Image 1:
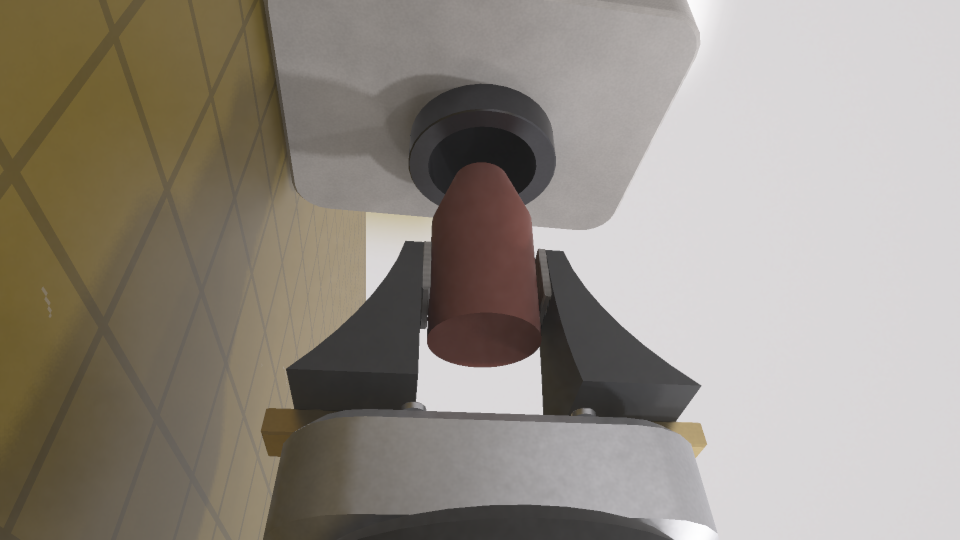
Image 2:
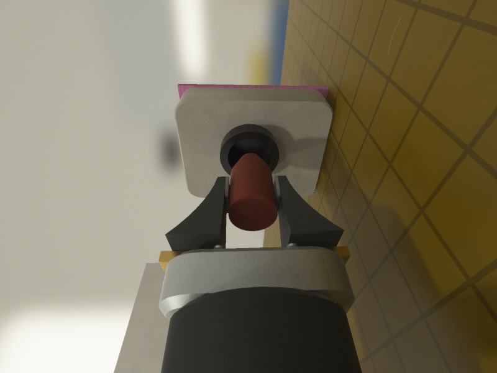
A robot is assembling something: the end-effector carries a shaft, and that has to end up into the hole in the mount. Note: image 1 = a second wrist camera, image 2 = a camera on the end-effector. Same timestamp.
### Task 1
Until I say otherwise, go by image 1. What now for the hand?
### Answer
It's lined up and straight, so guide it straight in.
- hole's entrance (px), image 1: [482, 168]
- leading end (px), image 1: [481, 181]
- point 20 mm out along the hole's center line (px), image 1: [483, 217]
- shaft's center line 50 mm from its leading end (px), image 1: [483, 323]
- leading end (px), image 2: [250, 162]
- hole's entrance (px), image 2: [249, 158]
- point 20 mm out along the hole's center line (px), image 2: [250, 173]
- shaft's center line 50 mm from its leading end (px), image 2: [252, 208]
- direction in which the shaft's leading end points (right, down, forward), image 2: [-0.03, -0.62, 0.78]
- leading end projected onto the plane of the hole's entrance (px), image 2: [250, 158]
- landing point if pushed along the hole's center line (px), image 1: [480, 168]
